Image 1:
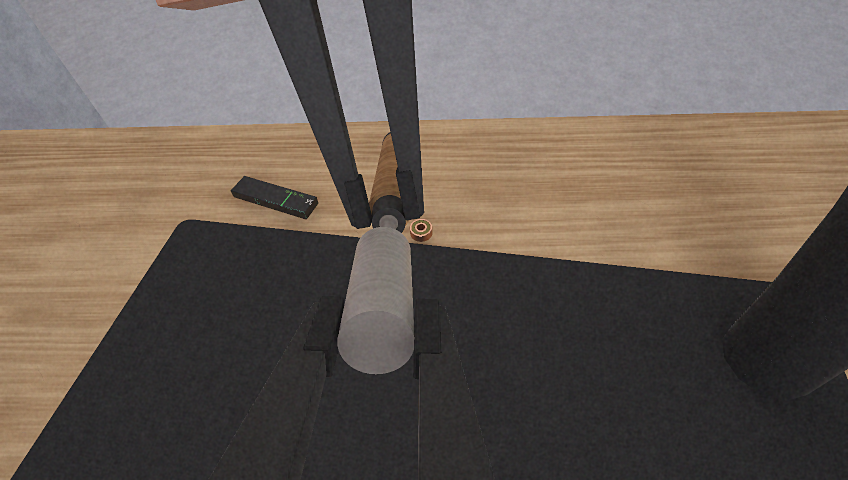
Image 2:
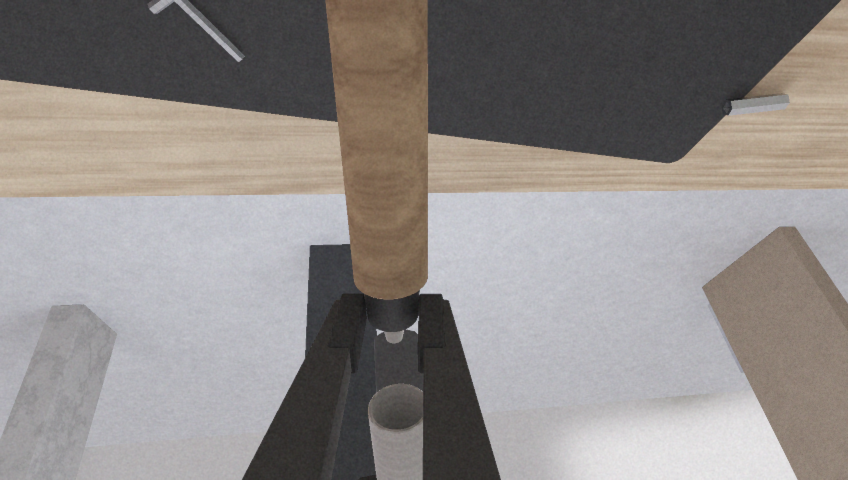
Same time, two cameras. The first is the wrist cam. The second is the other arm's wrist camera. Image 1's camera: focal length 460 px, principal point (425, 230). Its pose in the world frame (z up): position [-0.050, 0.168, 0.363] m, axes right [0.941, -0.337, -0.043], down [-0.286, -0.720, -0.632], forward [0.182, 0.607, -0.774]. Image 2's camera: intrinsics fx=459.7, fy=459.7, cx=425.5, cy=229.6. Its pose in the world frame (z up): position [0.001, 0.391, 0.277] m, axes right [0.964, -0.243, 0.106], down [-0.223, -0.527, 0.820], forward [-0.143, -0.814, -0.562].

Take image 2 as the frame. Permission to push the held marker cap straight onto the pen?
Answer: No. Shift the held marker cap 4 mm away from the viewer. Then push it straight on.
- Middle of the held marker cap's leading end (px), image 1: (383, 251)
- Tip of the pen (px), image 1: (387, 232)
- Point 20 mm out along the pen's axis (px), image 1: (384, 257)
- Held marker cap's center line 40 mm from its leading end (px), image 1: (378, 321)
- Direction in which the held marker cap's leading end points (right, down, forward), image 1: [-0.05, -0.39, 0.92]
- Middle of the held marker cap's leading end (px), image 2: (398, 406)
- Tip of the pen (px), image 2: (394, 337)
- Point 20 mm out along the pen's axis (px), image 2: (397, 389)
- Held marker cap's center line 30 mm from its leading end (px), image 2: (404, 472)
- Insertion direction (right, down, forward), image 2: [0.00, -0.87, -0.50]
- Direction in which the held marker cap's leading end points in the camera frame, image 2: [-0.03, -0.88, -0.47]
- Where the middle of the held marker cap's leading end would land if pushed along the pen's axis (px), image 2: (395, 347)
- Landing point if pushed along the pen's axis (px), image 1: (387, 222)
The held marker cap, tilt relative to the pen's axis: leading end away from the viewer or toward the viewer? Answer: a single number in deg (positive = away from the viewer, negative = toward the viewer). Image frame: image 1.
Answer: 2
